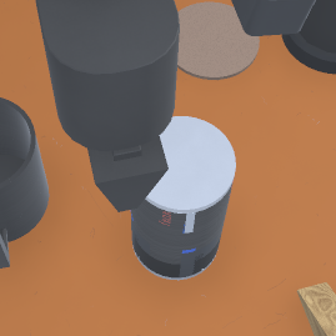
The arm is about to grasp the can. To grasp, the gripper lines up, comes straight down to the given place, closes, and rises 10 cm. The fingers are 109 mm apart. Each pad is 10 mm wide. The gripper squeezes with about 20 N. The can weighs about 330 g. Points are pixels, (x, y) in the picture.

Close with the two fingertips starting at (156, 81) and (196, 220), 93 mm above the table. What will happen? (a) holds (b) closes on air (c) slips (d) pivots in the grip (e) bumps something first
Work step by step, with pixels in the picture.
Way in: a finger hits the can at (206, 199).
Answer: e
